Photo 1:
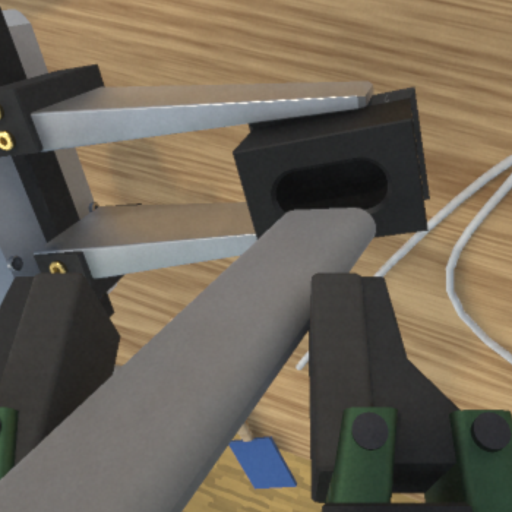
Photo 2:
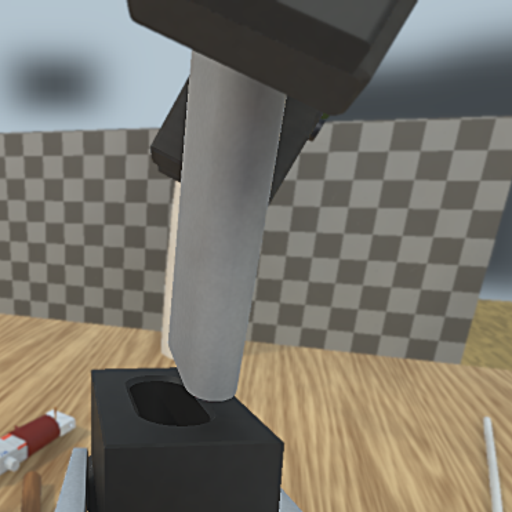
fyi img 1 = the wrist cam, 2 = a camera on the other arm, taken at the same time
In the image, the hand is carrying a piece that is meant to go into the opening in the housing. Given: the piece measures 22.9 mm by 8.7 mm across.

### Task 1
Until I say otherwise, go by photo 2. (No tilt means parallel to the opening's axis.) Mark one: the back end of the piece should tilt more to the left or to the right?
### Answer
left
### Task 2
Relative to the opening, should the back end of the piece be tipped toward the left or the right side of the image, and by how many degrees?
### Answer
Toward the left side, 3 degrees
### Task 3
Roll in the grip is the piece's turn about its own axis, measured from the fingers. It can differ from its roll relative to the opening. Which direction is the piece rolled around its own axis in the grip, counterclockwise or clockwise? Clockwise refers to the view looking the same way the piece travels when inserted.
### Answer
Counterclockwise
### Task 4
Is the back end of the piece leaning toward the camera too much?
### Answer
Yes
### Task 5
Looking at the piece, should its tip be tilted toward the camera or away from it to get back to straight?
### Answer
toward
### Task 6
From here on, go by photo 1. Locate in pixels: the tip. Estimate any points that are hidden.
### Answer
(328, 224)
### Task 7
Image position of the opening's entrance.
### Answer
(330, 192)
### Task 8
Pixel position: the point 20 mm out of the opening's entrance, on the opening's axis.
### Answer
(319, 228)
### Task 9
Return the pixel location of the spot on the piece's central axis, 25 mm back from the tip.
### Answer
(278, 281)
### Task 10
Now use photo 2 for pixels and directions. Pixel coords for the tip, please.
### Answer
(198, 369)
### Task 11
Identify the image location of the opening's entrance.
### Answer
(166, 396)
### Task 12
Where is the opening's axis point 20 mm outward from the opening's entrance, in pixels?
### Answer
(169, 289)
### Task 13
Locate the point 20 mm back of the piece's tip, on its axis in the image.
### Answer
(211, 265)
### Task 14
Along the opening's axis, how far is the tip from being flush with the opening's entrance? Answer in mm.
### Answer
5.3 mm
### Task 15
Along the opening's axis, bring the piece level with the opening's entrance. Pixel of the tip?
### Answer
(197, 397)
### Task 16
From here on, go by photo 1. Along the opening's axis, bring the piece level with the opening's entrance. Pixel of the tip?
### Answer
(331, 215)
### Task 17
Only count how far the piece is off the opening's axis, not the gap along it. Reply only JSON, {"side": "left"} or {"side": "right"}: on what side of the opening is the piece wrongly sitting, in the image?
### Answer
{"side": "right"}
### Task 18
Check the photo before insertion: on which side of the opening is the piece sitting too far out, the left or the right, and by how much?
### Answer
The right, 1.7 mm
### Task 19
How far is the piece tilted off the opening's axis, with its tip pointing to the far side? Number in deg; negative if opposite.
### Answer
-6
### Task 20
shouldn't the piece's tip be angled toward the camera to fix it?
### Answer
no
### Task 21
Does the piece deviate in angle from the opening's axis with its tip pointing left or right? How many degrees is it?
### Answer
15 degrees right
